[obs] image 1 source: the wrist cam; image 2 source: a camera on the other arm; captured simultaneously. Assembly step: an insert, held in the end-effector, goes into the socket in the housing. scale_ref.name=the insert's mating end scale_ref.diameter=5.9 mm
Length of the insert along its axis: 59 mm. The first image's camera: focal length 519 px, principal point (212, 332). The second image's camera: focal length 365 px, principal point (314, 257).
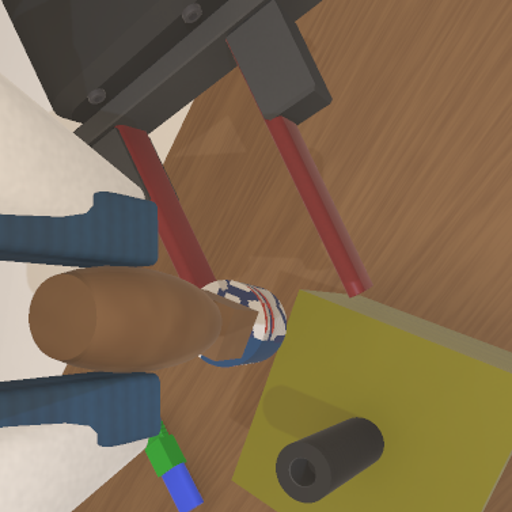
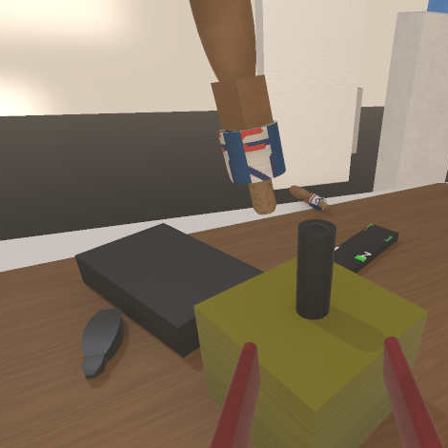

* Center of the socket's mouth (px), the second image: (317, 227)
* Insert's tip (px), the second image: (266, 211)
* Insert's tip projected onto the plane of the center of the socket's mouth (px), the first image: (309, 324)
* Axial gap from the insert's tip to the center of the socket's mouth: 19.1 mm
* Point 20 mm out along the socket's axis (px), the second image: (320, 172)
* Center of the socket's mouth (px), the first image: (302, 472)
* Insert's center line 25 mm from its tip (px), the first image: (213, 323)
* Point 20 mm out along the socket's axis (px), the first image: (257, 497)
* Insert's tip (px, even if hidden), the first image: (266, 325)
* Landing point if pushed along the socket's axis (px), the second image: (267, 273)

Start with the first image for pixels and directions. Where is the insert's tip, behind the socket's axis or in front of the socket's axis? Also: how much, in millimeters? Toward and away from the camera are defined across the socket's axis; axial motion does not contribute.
12.6 mm in front

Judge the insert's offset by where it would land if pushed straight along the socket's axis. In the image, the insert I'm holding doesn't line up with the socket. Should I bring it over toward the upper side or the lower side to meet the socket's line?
lower
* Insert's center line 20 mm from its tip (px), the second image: (248, 130)

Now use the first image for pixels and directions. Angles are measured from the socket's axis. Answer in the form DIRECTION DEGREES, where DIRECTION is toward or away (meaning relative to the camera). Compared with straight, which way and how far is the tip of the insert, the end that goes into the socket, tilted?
away 11

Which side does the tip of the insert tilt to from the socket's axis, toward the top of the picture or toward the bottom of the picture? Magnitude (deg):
2° up

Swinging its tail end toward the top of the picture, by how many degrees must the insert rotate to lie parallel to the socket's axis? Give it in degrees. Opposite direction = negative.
2
